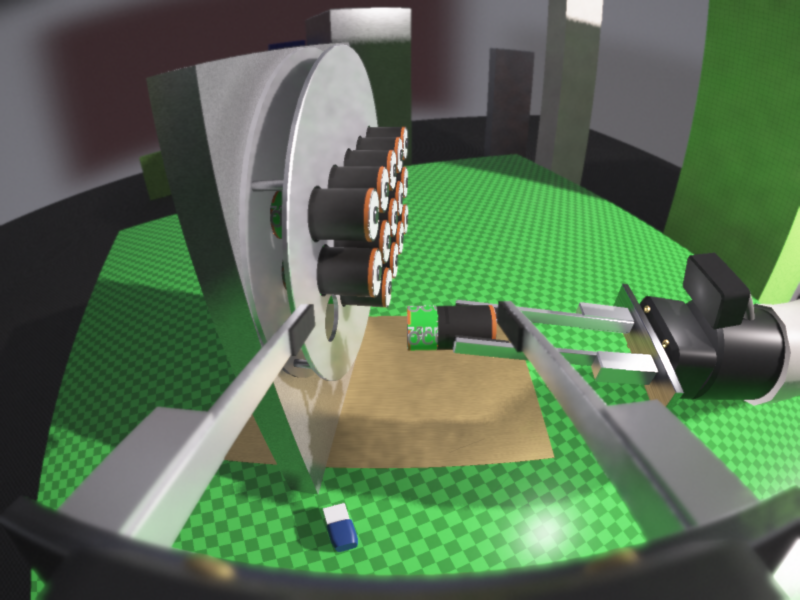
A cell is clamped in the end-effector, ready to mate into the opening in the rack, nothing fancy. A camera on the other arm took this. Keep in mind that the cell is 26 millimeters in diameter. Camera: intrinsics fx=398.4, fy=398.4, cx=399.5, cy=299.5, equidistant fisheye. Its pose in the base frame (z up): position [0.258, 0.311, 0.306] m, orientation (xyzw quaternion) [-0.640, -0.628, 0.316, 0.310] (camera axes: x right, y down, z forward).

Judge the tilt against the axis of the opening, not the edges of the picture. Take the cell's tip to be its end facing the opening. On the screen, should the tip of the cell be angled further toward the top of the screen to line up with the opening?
Yes

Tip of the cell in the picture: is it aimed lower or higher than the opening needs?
lower

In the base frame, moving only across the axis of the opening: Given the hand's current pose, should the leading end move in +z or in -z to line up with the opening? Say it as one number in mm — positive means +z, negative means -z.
2

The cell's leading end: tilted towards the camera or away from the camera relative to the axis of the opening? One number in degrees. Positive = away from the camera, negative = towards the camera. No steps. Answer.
-5

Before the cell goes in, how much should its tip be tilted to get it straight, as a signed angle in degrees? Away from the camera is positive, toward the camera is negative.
+5°

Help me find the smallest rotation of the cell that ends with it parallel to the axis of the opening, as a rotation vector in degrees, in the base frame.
[0, 0, -7]

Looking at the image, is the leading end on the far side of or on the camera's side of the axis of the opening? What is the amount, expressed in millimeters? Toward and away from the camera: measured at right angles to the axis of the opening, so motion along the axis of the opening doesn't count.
0 mm

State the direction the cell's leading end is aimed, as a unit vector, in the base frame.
[-0.02, -1.00, 0.00]

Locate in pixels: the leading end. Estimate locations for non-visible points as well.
[407, 328]

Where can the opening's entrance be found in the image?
[332, 318]

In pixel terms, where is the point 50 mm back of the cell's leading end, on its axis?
[492, 326]

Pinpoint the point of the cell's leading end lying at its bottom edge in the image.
[407, 350]

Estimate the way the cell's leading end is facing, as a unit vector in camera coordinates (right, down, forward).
[-1.00, 0.01, 0.02]

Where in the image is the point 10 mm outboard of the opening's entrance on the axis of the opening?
[348, 319]

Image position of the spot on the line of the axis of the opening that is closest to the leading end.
[407, 323]

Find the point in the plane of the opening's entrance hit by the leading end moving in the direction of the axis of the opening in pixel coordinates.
[331, 322]

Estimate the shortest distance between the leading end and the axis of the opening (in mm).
3 mm
